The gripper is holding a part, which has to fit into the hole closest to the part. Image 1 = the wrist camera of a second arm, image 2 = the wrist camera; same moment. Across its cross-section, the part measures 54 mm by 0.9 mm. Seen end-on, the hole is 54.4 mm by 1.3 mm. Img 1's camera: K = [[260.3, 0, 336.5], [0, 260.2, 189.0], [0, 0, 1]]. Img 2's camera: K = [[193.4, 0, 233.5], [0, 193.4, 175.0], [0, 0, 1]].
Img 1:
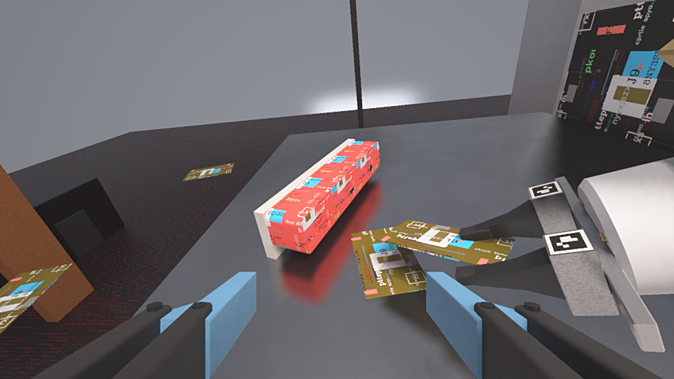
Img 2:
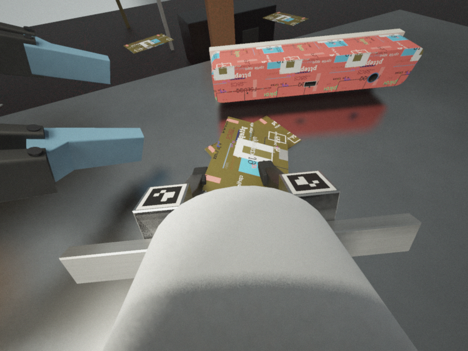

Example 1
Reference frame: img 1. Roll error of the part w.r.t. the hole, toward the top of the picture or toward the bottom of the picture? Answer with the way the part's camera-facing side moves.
up
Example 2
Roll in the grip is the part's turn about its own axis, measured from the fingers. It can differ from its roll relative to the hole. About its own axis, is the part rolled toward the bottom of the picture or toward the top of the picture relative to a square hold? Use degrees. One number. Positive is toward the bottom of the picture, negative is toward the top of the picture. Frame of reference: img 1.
-15
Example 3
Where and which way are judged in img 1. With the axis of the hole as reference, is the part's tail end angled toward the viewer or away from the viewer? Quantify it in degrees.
16° toward
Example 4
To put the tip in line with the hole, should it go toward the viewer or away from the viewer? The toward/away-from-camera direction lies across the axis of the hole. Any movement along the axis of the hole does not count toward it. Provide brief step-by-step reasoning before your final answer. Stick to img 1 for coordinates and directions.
Img 1: tip at [393, 229], hole at [324, 223]
Img 2: tip at [257, 124], hole at [247, 90]
Let g be the gap along the axis, d the offset away from img 1's camera, and s the offset downward in img 1
s ≈ -5.7 mm
In img 1 it looks 60.1 mm out along the axis: 0.89 g + 0.45 d + 0.01 s = 60.1
In img 2 it looks 2.1 mm across the axis (right is positive): 0.65 d - 0.76 s = 2.1
Solving: g = 69.3 mm, d = -3.4 mm
Final answer: away
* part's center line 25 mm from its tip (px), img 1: [420, 234]
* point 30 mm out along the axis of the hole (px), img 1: [352, 228]
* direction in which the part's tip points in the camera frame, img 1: [-0.74, -0.08, 0.66]
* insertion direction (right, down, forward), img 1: [-0.90, -0.11, 0.43]
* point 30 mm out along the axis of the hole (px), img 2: [250, 105]
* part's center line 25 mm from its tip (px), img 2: [254, 140]
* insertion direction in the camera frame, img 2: [-0.08, -0.80, 0.60]
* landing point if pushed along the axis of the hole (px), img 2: [248, 84]
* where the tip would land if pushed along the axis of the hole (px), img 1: [324, 217]
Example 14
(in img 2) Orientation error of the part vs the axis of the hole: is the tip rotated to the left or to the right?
right
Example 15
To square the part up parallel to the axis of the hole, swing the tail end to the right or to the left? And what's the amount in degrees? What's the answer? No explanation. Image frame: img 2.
12° right
